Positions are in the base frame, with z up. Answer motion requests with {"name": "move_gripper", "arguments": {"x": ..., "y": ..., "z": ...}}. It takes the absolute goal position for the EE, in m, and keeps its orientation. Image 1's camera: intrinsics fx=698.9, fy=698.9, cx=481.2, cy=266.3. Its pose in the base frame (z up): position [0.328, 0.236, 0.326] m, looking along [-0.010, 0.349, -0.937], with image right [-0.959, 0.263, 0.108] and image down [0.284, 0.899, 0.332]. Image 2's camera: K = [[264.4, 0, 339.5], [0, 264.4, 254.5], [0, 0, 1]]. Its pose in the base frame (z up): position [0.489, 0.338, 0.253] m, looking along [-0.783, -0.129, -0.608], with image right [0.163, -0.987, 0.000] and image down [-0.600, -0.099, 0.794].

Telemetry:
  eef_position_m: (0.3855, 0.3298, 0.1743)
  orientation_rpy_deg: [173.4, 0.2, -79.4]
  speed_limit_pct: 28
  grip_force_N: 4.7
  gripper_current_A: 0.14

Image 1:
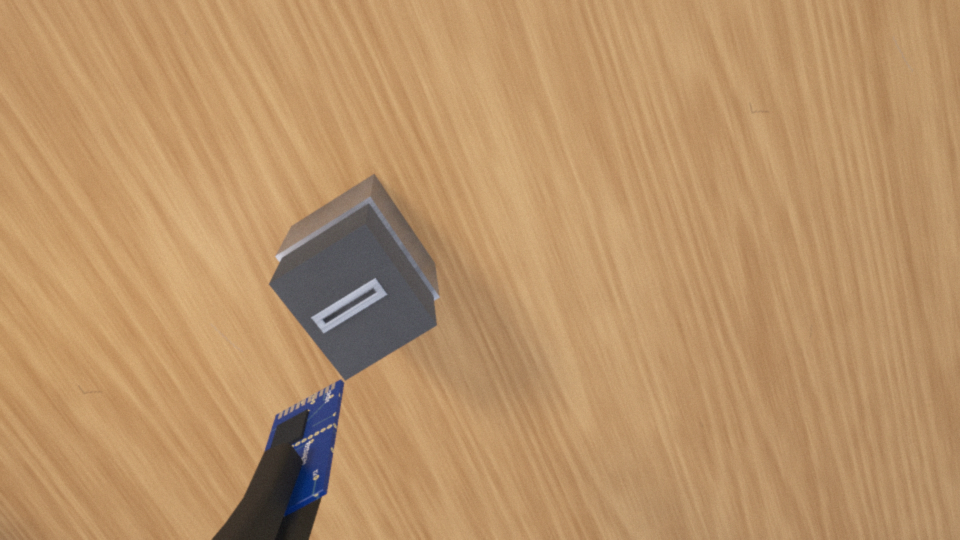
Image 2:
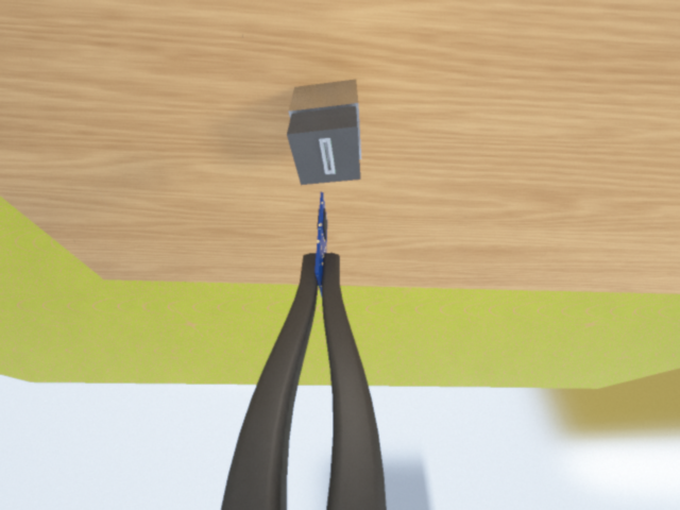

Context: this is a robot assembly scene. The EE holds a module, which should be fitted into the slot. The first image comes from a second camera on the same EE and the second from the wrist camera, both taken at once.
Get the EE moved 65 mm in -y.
{"name": "move_gripper", "arguments": {"x": 0.3855, "y": 0.2648, "z": 0.1743}}
